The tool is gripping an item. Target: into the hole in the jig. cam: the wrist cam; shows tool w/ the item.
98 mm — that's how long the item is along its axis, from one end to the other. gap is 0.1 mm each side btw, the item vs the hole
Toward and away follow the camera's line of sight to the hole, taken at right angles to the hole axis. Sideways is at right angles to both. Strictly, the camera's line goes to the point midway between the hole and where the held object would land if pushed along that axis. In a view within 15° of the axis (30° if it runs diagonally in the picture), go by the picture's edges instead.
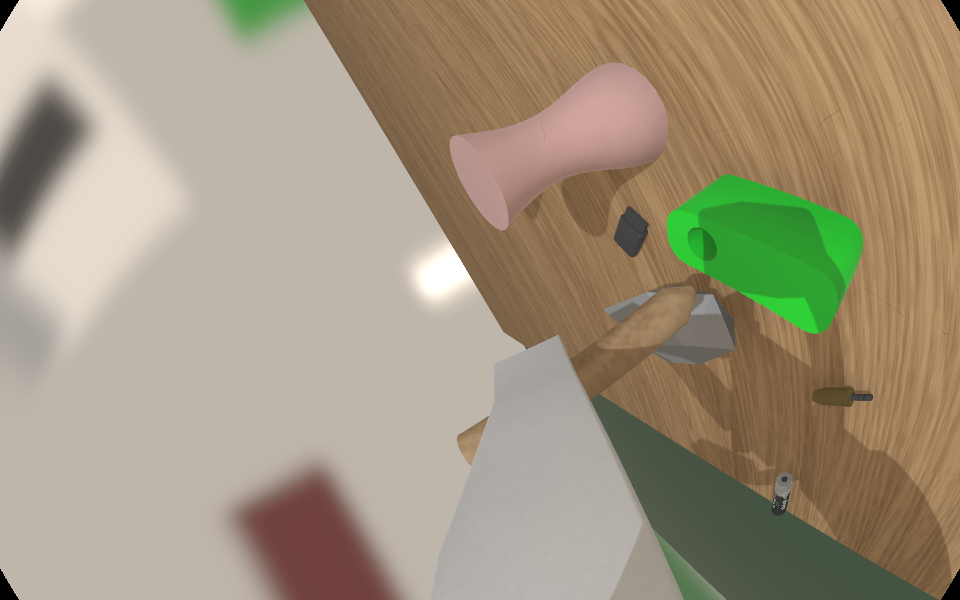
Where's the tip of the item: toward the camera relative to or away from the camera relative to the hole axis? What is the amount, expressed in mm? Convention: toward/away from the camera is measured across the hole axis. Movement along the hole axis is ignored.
7 mm toward

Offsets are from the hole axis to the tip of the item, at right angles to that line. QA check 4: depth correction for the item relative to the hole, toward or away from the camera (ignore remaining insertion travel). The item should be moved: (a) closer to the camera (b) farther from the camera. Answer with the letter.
b

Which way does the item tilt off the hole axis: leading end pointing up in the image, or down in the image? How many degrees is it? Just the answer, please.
0°

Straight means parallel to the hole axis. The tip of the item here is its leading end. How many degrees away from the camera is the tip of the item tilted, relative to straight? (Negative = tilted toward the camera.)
-13°

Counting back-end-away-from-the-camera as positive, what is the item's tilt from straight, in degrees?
13 degrees

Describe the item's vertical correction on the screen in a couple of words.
Move it up

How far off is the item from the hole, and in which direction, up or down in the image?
11 mm down

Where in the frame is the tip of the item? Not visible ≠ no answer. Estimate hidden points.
[691, 290]

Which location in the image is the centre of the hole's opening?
[701, 244]

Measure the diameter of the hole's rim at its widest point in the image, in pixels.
38

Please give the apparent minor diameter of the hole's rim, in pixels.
24

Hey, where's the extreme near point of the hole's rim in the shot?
[710, 235]

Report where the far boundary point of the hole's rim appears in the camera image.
[693, 252]

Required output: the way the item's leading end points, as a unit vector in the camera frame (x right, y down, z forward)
[0.80, -0.59, -0.09]

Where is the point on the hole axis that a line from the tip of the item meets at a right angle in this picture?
[665, 275]

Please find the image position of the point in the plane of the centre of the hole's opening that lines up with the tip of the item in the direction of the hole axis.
[727, 257]

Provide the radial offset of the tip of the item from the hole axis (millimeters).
13
